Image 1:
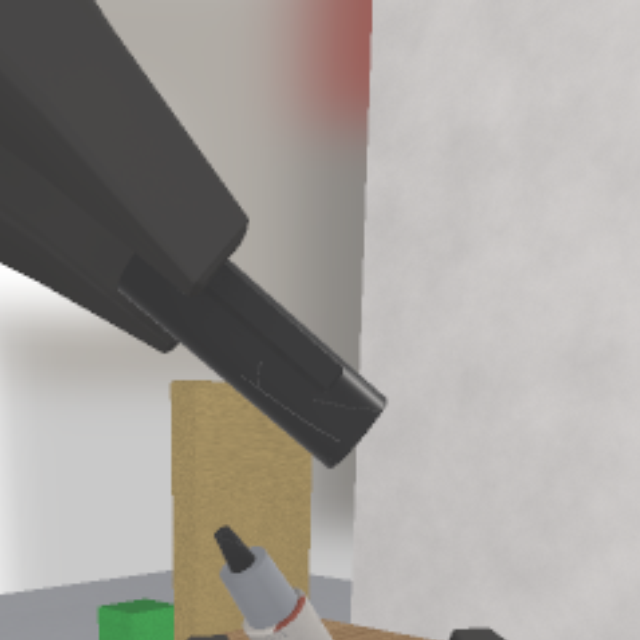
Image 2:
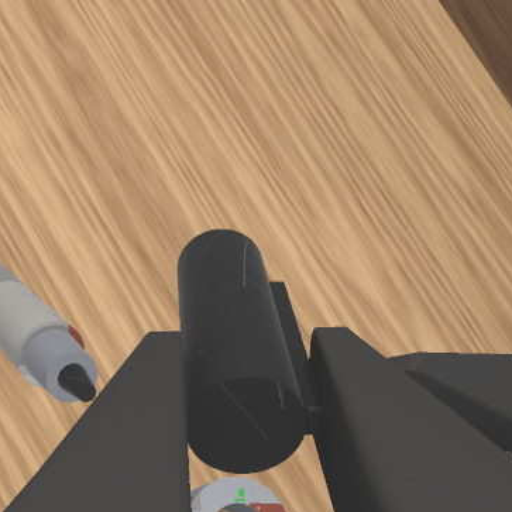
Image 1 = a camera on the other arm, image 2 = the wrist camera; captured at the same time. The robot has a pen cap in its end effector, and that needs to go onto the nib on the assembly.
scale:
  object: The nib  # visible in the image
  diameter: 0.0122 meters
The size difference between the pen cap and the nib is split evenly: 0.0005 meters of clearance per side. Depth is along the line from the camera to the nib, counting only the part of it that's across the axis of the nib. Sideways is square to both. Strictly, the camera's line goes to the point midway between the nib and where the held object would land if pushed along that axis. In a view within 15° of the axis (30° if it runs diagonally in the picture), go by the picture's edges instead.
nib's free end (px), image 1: (221, 531)
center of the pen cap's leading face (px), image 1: (358, 435)
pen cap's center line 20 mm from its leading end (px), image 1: (273, 361)
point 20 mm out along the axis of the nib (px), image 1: (169, 450)
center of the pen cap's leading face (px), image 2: (220, 268)
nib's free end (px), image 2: (87, 393)
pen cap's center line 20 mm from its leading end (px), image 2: (228, 321)
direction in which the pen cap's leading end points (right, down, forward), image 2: [-0.02, -0.52, 0.86]
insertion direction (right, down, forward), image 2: [-0.45, -0.31, 0.84]
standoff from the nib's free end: 8.3 mm
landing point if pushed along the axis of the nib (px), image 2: (199, 258)
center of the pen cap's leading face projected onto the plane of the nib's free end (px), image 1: (376, 471)

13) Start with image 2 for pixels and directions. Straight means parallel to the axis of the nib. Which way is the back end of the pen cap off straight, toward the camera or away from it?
Toward the camera, by 12°.

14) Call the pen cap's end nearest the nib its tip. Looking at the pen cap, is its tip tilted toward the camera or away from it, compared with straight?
away

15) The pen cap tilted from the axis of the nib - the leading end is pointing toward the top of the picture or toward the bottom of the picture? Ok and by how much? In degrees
25° up

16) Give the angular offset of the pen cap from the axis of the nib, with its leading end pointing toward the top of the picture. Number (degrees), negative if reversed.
25

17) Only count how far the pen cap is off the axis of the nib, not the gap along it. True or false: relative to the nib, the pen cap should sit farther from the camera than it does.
False

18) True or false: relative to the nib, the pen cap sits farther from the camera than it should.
True

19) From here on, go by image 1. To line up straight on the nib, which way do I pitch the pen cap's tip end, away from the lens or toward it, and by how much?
Away from the lens, 19°

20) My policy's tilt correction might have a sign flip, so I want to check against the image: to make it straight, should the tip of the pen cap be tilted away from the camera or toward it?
The tip should be tilted away from the camera.

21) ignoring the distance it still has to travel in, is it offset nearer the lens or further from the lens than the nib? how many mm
nearer the lens, 12.5 mm

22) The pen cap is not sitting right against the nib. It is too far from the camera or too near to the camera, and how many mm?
Too near to the camera, by 12.5 mm.

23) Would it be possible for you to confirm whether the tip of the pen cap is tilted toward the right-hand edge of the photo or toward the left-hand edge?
It is tilted toward the right-hand edge.

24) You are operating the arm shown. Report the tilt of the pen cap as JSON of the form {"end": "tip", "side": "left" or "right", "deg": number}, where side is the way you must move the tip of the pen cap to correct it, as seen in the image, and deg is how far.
{"end": "tip", "side": "left", "deg": 20}
